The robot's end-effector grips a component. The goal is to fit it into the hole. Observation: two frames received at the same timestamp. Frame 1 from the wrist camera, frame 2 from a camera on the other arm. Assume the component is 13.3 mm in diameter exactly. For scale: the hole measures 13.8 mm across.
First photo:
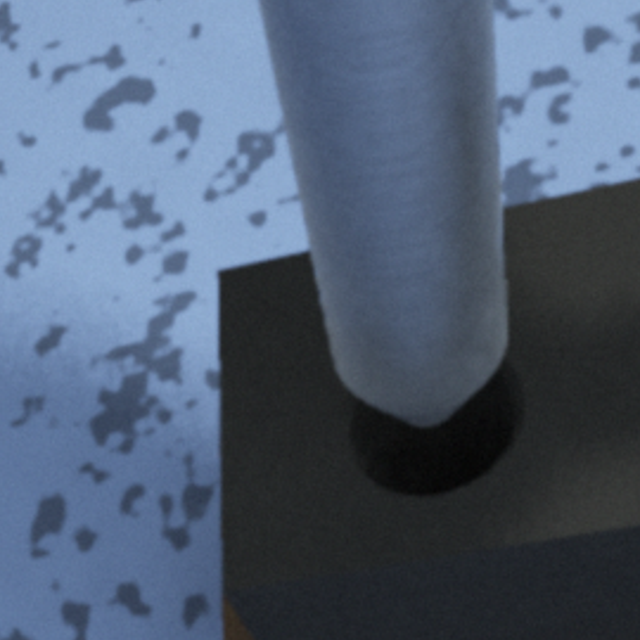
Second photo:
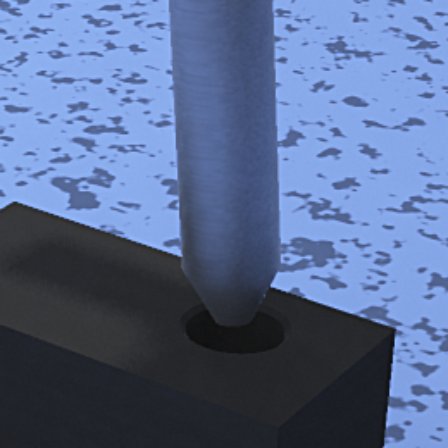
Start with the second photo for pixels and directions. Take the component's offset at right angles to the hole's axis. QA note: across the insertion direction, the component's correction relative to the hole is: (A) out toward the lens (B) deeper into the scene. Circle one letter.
B
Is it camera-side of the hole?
Yes.
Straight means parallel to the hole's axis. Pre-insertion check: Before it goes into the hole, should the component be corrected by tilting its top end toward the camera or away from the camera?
Its top end should be tilted 3° toward the camera.
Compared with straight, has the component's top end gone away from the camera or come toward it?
Away
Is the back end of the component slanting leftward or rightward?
It slants leftward.
